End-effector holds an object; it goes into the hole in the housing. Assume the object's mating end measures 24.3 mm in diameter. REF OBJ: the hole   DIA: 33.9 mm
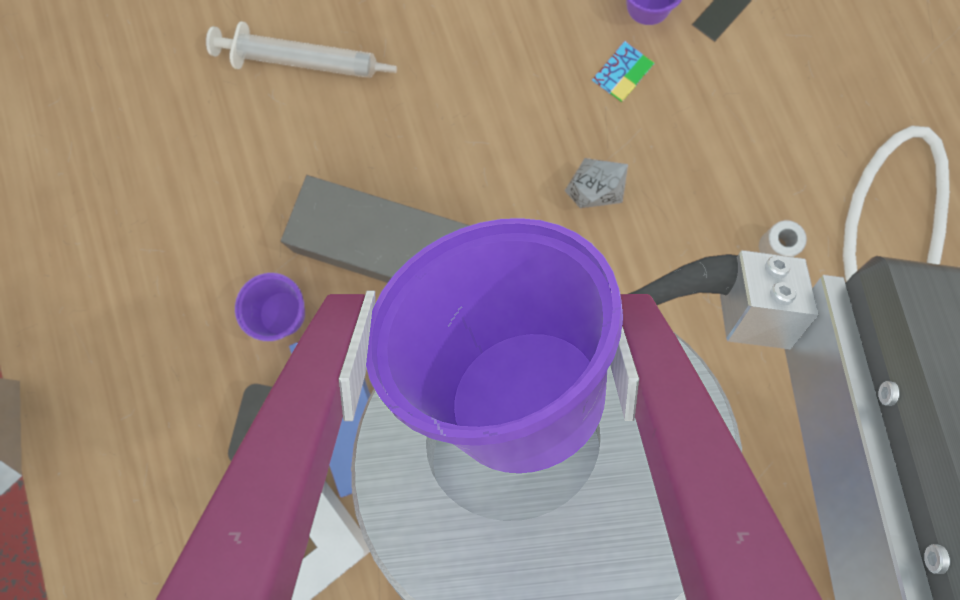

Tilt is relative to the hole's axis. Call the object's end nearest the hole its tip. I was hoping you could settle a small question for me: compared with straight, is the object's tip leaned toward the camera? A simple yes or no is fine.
Yes

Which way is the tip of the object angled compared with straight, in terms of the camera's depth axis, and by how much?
Toward the camera, 3°

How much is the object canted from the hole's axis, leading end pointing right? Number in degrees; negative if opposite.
9

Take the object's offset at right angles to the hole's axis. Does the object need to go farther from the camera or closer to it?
Farther from the camera, by 10 mm.
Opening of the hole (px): (512, 435)
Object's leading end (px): (526, 398)
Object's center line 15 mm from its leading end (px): (500, 345)
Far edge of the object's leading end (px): (514, 335)
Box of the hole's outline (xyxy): [426, 360, 600, 520]
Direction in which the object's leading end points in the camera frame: [0.27, 0.58, 0.77]
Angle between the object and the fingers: 66°
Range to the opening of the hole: 15.0 cm
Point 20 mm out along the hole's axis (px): (501, 384)
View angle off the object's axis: 32°
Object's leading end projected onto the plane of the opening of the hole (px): (539, 480)
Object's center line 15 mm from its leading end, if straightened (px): (517, 346)
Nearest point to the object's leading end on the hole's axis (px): (494, 348)
